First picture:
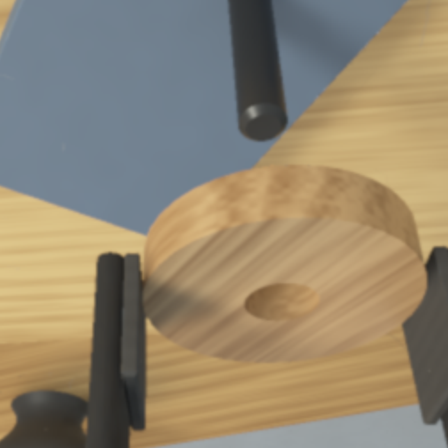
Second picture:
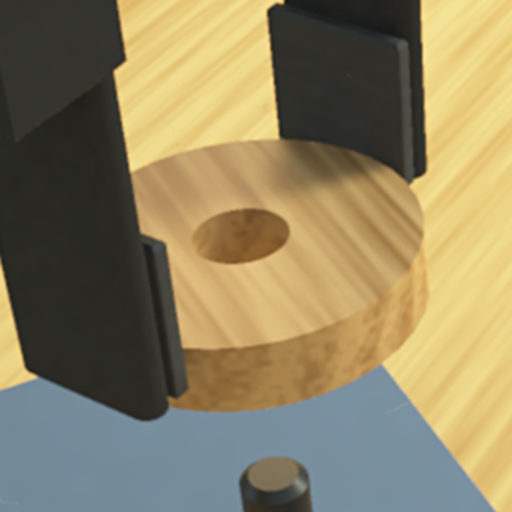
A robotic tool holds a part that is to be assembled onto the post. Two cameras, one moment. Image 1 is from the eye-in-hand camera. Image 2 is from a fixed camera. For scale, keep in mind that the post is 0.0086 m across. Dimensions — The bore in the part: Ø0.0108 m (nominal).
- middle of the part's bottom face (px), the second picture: [250, 299]
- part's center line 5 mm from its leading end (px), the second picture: [245, 262]
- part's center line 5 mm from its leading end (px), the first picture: [279, 282]
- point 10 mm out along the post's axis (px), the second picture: [265, 411]
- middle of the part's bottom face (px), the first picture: [277, 254]
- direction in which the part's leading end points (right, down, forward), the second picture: [0.06, 0.79, 0.62]
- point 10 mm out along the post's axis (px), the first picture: [268, 171]
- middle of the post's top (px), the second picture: [273, 473]
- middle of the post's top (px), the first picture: [263, 128]
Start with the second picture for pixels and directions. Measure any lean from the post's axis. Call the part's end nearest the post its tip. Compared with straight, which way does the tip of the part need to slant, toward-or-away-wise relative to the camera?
Away from the camera
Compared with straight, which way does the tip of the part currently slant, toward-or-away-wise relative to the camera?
Toward the camera
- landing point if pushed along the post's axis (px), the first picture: [263, 128]
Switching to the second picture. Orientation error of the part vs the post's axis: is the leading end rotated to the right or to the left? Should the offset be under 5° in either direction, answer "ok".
ok
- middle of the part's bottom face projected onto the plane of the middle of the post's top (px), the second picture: [272, 473]
